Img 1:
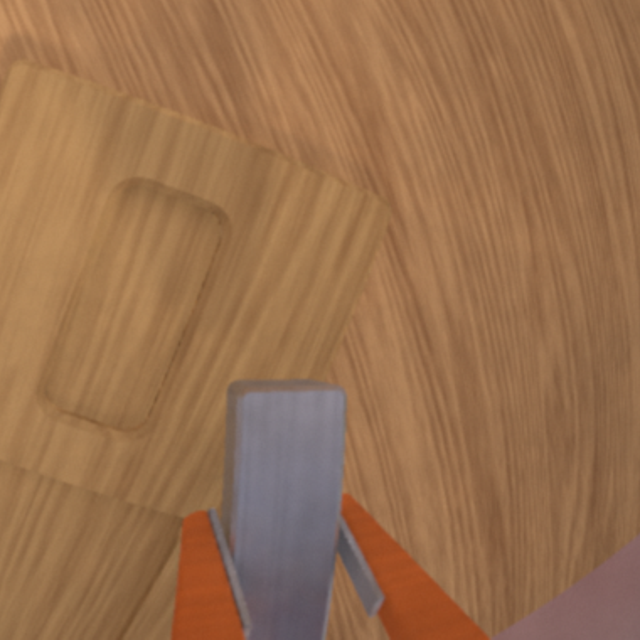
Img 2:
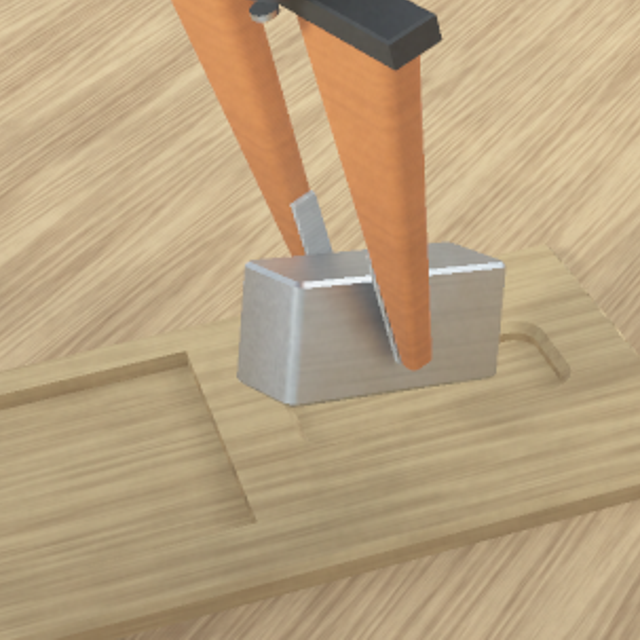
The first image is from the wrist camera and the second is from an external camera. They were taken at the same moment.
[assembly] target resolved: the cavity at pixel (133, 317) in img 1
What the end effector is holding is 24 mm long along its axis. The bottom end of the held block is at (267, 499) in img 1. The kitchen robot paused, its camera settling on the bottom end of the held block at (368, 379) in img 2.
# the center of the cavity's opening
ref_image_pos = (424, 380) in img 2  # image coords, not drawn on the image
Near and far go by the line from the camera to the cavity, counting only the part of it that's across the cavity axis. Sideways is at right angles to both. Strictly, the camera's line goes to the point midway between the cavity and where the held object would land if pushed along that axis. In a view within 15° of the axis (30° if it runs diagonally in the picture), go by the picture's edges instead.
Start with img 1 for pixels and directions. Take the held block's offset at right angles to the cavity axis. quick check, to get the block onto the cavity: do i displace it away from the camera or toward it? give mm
toward the camera, 41.8 mm
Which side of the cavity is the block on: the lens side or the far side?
the far side
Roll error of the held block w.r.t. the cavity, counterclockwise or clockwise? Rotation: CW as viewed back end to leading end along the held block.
counterclockwise
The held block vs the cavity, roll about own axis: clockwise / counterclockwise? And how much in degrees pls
20.1° counterclockwise
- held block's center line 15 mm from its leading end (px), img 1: (278, 518)
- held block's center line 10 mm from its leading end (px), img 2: (372, 331)
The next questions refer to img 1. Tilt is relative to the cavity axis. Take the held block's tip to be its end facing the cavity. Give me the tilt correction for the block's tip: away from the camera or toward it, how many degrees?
Toward the camera, 19.0°
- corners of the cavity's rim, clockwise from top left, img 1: (122, 178), (231, 218), (139, 441), (38, 407)
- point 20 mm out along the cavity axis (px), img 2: (416, 304)
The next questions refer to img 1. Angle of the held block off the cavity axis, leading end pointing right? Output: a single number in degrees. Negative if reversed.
0.1
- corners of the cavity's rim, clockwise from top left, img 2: (281, 380), (526, 321), (569, 379), (312, 443)
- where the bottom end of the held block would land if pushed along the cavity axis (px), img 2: (382, 497)
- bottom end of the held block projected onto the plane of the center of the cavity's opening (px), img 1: (240, 441)
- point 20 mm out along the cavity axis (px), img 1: (137, 342)
